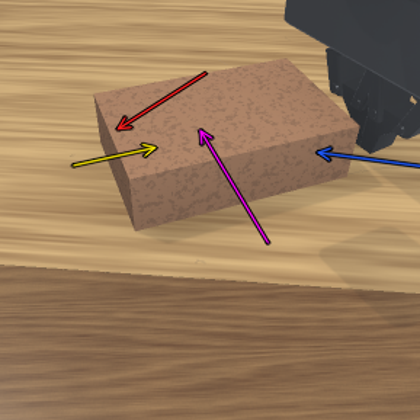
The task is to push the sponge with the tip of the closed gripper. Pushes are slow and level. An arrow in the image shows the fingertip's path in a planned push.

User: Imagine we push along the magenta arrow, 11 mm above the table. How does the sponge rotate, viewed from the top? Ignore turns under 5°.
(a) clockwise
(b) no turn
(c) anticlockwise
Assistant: a
